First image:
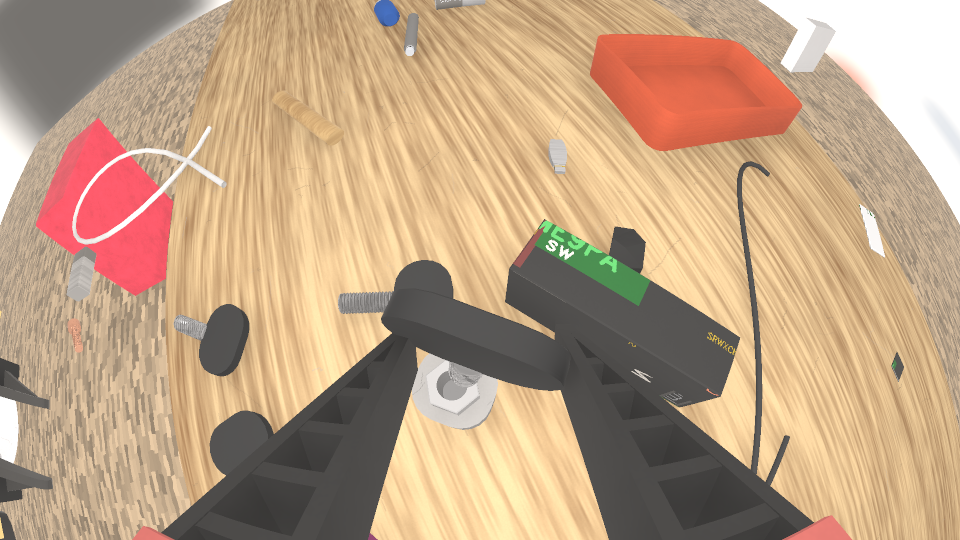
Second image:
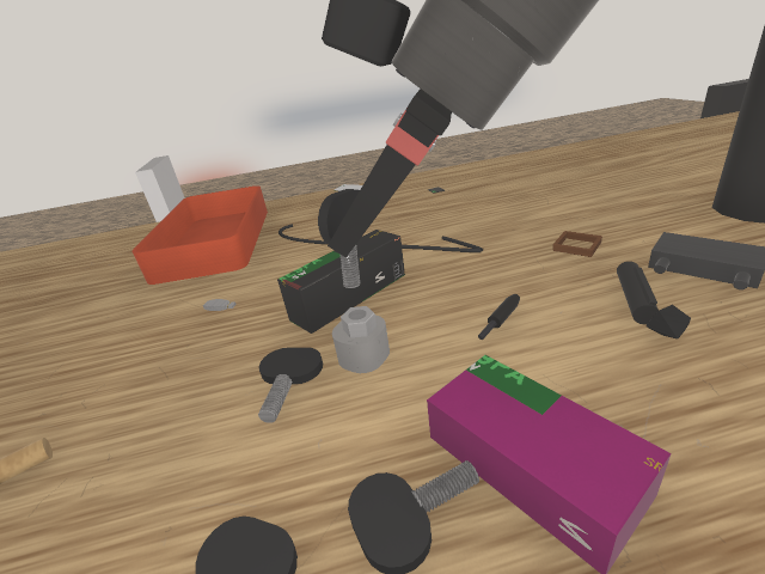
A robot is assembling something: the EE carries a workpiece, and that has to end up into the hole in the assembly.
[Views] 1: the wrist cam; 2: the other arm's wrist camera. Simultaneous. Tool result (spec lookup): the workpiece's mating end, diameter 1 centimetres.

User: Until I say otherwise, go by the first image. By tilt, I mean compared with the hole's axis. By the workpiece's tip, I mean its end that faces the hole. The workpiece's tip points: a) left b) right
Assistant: a
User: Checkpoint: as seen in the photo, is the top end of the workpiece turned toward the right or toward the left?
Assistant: right
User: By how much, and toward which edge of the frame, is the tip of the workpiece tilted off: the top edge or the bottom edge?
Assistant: 2.5° toward the top edge
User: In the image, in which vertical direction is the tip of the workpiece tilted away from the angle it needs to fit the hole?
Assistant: Up
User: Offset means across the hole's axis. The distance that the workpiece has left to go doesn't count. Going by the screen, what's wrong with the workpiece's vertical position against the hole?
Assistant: It's high
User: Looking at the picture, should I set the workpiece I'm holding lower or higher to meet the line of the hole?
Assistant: lower
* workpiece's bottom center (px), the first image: (465, 371)
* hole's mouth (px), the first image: (451, 385)
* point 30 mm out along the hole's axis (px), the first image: (441, 369)
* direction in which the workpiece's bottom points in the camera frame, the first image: [-0.09, 0.40, 0.91]
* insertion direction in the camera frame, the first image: [0.02, 0.44, 0.90]
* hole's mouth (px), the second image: (357, 314)
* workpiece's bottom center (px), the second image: (351, 284)
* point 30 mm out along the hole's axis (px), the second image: (348, 269)
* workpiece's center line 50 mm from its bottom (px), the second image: (342, 197)
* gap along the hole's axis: 17 mm
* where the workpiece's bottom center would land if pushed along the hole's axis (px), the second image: (356, 309)
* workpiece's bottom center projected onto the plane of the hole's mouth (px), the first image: (467, 380)
